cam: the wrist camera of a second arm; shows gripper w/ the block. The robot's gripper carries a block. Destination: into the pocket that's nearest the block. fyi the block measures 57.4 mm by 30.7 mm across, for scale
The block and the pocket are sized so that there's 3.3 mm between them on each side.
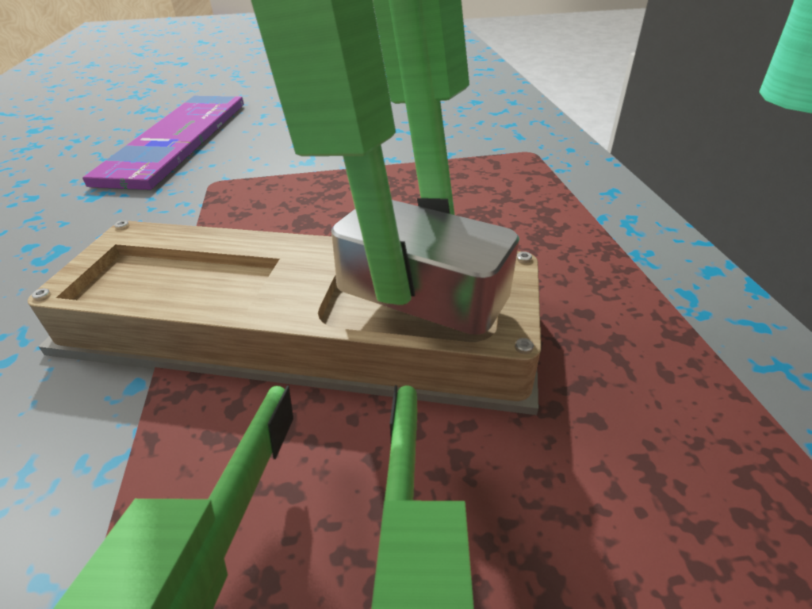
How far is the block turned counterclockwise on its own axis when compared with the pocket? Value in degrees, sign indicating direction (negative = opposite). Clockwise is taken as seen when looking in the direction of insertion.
-17

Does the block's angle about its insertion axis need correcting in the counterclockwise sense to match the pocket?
Yes.

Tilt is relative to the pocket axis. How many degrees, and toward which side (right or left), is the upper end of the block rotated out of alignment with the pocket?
2° to the right

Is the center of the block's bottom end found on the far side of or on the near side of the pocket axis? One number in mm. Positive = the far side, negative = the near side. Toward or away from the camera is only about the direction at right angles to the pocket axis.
-3.6

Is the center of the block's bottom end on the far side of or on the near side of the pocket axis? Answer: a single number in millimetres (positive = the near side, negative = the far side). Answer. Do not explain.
3.6

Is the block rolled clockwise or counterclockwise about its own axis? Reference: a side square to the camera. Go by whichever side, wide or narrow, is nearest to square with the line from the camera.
Clockwise

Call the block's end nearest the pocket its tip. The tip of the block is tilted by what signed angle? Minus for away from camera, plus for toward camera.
+2°

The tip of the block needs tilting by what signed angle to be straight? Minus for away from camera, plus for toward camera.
-2°

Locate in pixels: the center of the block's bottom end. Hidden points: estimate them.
(422, 289)

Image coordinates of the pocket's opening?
(410, 300)

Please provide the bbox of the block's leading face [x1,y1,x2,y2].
[333, 250, 511, 338]

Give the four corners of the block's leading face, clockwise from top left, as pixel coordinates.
(333, 289), (375, 250), (511, 290), (482, 338)

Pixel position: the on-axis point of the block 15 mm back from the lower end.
(423, 253)

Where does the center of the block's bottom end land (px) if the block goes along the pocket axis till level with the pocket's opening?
(422, 306)
